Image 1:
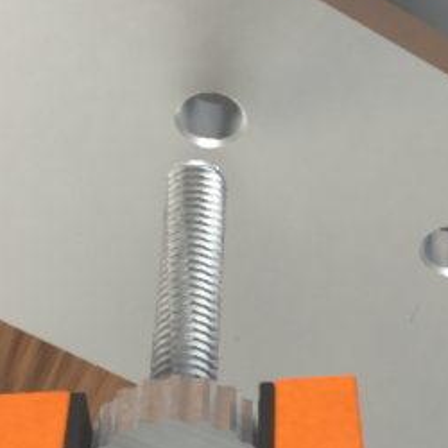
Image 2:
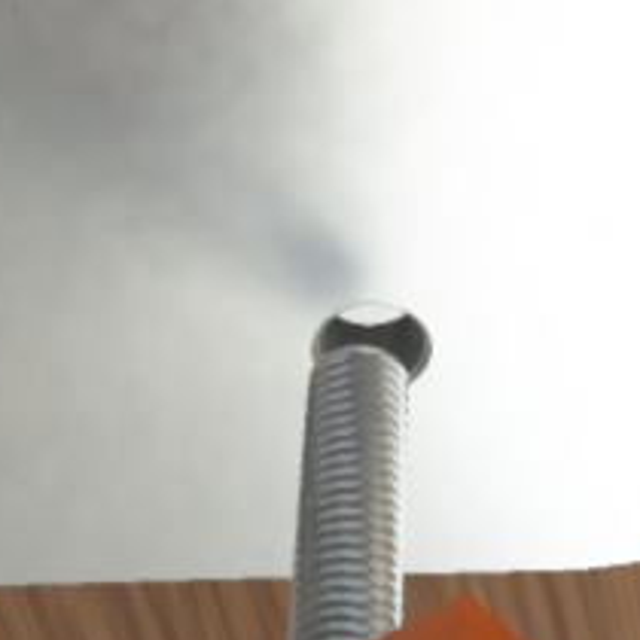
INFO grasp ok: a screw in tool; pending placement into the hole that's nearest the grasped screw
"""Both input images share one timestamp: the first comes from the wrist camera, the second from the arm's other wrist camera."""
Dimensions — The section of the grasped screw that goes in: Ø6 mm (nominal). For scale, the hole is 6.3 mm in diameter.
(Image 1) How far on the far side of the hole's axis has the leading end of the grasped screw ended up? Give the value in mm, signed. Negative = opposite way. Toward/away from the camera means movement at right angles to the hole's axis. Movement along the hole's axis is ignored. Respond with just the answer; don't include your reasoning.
+2.9
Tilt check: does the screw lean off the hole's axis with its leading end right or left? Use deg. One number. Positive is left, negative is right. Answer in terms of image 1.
+3
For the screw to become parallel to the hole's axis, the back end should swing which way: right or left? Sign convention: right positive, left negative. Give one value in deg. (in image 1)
-3
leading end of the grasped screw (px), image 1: (196, 180)
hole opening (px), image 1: (210, 119)
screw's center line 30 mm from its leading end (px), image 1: (180, 425)
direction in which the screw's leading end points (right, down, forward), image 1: [-0.05, -0.57, 0.82]
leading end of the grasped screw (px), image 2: (358, 380)
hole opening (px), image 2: (372, 349)
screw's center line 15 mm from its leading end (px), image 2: (347, 573)
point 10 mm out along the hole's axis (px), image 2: (373, 464)
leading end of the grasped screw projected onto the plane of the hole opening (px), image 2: (357, 313)
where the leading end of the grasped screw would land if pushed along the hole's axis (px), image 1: (202, 140)
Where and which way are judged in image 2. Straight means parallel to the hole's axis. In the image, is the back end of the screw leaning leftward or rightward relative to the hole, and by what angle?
Leftward, 3°
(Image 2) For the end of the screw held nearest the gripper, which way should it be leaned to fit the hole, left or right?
right
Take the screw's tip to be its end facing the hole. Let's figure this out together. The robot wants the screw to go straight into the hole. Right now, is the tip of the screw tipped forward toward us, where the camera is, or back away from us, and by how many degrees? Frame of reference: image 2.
Forward toward us, 2 degrees.
